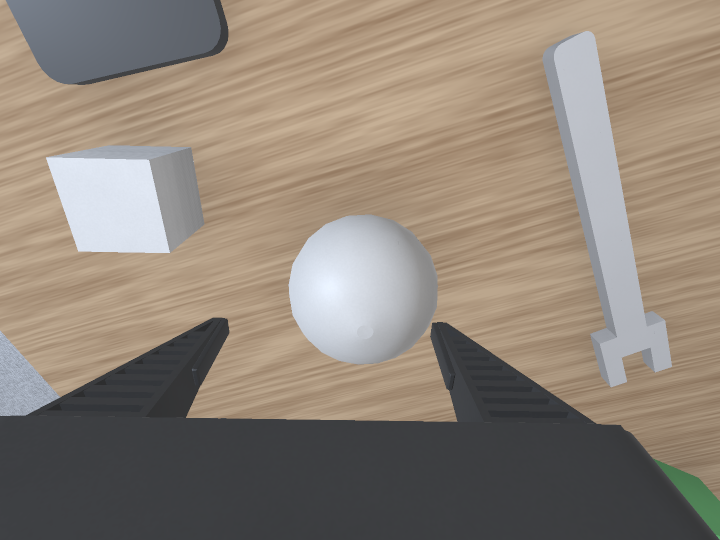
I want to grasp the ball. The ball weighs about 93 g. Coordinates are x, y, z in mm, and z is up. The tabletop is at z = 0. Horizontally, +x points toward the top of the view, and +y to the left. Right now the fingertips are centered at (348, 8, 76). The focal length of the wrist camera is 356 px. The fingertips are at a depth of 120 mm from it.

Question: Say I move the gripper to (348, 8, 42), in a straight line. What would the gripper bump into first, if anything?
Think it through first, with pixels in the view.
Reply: Path of the gripper's tip: (330, 327) to (335, 280)
Height above the table: 76 mm to 42 mm
After 19 mm, a finger hits the ball at (422, 305).
Answer: The ball

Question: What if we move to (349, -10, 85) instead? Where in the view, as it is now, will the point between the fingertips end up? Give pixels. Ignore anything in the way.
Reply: (386, 342)

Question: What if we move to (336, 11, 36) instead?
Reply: (330, 298)

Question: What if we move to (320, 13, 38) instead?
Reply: (327, 331)

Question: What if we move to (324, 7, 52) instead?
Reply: (338, 342)
